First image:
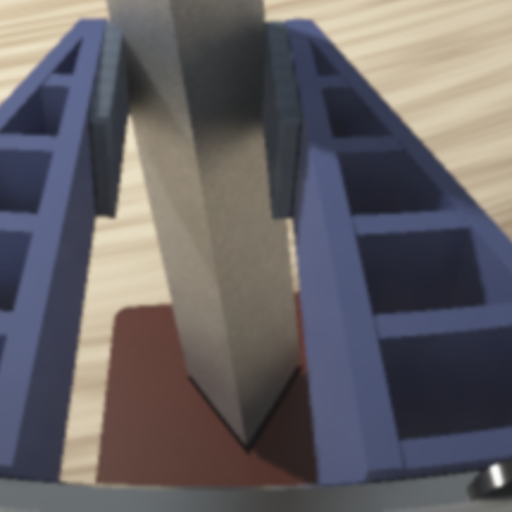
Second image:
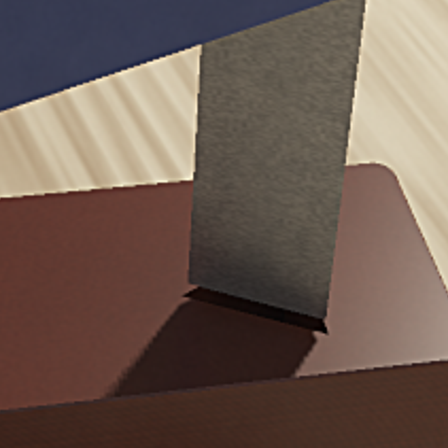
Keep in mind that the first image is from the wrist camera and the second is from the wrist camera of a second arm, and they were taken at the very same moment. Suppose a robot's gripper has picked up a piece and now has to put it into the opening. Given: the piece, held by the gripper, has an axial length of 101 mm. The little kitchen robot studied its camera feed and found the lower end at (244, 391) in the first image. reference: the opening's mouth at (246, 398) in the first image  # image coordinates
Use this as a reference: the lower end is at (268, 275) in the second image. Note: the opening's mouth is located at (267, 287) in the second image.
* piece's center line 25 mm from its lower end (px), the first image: (228, 293)
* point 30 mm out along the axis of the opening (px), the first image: (226, 280)
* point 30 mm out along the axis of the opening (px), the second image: (284, 99)
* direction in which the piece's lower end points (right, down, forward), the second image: [-0.03, 0.76, 0.66]
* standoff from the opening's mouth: 2 mm
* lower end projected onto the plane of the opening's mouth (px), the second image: (267, 286)
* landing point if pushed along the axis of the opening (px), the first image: (245, 398)
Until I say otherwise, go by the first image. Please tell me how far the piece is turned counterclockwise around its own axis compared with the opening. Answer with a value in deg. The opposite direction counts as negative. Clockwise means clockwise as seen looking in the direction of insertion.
0
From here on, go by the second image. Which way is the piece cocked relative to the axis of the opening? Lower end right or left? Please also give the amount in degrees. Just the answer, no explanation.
0°
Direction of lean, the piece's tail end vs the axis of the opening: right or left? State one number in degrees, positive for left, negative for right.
0
